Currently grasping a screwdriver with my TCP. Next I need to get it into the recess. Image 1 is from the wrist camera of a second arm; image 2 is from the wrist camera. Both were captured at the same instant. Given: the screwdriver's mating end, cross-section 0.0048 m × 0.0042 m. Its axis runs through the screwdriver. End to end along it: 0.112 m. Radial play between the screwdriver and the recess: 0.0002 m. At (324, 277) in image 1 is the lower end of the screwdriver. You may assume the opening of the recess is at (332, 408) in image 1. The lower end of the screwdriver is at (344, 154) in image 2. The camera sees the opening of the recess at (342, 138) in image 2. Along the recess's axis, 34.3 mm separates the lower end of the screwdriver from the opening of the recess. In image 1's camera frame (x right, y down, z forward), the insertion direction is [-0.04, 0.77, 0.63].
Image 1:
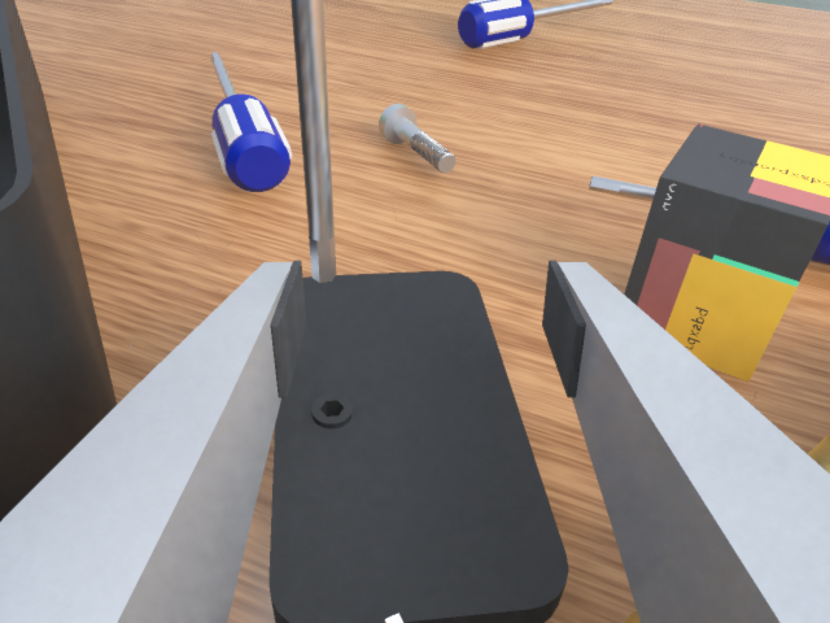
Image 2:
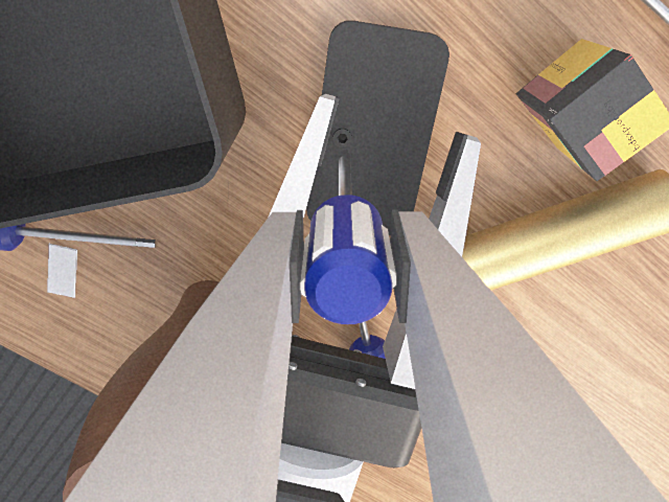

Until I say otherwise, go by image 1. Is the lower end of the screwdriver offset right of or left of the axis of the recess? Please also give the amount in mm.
left, 0.2 mm

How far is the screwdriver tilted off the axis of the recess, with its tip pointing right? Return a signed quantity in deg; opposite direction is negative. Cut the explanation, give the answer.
0

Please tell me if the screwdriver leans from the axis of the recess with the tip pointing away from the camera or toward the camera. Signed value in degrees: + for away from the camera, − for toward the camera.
0

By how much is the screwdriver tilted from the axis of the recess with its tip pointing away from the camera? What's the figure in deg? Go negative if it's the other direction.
0

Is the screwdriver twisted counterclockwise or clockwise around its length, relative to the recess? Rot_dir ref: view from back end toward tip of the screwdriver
counterclockwise

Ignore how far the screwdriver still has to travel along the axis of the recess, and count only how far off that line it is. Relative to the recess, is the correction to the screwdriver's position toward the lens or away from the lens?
Toward the lens

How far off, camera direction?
3.2 mm too far from the camera.

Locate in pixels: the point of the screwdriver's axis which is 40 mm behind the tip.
(311, 73)

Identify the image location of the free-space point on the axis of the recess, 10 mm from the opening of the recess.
(330, 376)

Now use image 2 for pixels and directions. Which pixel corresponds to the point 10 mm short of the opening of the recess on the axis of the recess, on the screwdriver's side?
(342, 144)

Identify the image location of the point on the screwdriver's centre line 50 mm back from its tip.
(345, 198)

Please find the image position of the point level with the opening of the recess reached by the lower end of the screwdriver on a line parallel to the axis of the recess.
(342, 132)

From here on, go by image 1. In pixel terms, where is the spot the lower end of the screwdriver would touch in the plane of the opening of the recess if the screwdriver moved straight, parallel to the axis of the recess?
(330, 398)

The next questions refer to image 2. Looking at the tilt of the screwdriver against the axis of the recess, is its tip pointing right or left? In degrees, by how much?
0°

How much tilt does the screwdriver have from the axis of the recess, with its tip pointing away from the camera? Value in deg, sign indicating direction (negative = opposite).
0

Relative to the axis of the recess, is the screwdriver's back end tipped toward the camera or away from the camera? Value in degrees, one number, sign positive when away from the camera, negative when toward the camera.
0
